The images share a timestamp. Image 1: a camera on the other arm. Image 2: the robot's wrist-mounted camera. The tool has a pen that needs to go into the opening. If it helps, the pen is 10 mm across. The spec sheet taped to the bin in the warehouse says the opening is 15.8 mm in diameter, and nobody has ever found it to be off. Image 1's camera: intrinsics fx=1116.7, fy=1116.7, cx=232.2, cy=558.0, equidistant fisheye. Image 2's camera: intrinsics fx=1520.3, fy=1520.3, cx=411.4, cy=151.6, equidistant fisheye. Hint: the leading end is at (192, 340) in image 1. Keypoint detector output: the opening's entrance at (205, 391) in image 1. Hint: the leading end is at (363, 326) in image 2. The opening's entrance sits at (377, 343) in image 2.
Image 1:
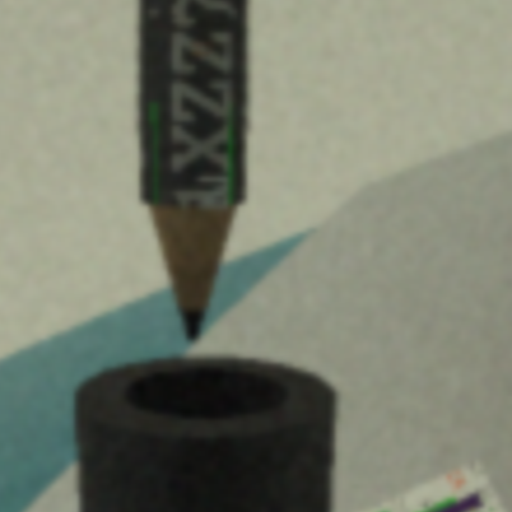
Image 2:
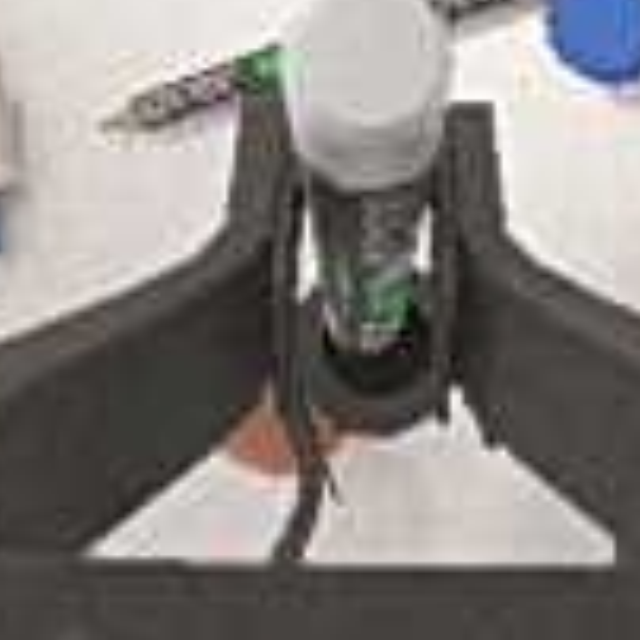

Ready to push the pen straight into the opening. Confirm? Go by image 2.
Yes. It's lined up and straight, so guide it straight in.
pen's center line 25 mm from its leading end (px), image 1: (193, 78)
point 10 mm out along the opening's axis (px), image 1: (205, 289)
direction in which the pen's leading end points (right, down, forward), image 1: [-0.01, 0.90, 0.44]
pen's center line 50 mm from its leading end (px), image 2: (364, 272)
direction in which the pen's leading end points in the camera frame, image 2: [-0.03, 0.23, 0.97]
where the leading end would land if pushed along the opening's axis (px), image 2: (363, 330)
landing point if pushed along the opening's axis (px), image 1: (192, 384)
